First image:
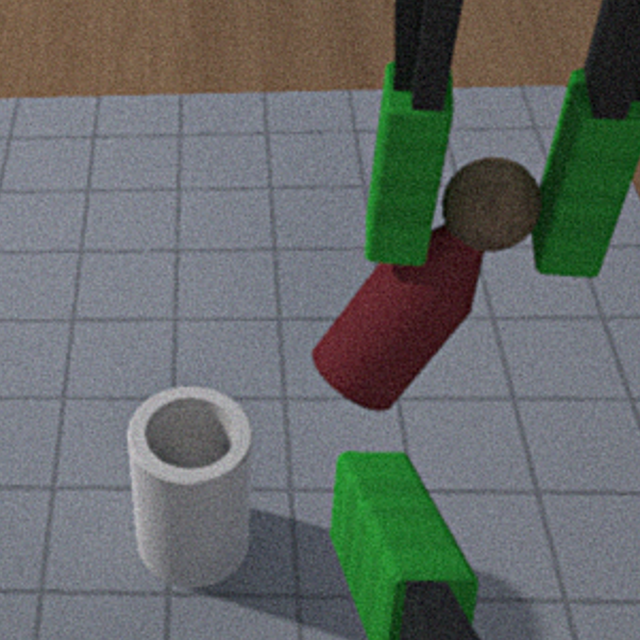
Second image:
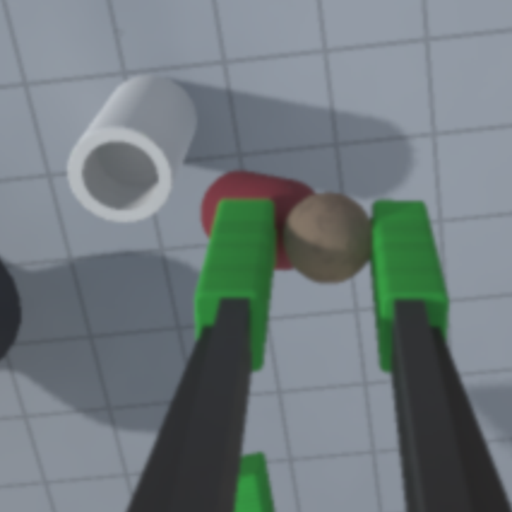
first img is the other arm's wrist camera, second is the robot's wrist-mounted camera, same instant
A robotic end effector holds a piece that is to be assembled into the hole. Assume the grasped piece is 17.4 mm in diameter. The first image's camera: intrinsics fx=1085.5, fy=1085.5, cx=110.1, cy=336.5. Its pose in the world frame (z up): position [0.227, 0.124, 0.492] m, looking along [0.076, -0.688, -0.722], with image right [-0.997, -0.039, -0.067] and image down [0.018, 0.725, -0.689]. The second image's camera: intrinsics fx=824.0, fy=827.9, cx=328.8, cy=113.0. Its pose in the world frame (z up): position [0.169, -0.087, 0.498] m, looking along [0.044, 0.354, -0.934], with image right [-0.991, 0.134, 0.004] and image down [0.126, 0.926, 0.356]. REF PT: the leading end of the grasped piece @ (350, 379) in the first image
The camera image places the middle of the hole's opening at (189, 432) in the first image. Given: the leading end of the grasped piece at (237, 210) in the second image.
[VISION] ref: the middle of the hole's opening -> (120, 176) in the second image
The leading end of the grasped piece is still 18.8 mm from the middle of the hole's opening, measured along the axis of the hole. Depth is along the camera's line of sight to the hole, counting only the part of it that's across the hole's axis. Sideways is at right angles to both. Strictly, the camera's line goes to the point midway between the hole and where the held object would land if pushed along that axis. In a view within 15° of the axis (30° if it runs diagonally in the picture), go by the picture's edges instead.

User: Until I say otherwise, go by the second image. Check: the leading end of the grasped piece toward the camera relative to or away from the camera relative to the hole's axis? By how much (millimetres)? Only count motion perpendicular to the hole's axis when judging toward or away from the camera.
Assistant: Toward, 11.9 mm
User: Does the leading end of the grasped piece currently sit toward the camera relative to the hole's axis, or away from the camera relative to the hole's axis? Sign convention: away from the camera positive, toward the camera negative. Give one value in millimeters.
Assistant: -11.9
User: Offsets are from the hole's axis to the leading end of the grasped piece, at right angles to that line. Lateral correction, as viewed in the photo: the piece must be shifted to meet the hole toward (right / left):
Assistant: Left
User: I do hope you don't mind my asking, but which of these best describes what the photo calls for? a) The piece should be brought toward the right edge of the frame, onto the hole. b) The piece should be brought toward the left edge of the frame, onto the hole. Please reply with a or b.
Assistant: b
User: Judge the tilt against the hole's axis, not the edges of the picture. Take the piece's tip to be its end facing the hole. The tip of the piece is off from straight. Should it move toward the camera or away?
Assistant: toward
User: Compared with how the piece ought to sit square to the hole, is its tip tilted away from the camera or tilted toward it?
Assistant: Away from the camera
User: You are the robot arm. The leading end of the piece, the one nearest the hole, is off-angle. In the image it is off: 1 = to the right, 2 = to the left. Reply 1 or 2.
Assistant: 2
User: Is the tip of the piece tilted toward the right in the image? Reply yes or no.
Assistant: no
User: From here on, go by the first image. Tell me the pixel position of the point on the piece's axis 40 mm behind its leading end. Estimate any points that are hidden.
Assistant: (491, 203)
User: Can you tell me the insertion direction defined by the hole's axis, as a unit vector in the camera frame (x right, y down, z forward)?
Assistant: [0.07, 0.69, 0.72]
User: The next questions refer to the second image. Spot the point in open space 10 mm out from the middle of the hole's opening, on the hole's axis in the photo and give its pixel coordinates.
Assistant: (109, 195)
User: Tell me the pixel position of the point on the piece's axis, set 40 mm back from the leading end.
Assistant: (329, 238)
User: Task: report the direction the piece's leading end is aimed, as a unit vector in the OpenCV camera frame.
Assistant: [-0.49, -0.02, 0.87]
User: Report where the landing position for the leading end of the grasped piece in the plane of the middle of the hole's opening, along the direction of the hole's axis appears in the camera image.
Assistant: (245, 173)
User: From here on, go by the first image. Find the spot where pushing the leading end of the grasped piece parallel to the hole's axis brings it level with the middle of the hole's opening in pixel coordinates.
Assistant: (341, 443)
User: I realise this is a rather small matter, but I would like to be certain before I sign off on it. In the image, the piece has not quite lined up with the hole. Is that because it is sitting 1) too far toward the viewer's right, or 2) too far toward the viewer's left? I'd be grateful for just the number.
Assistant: 1
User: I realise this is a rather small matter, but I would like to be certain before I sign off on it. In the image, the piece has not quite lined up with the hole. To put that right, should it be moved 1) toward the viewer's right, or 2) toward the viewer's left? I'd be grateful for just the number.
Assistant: 2
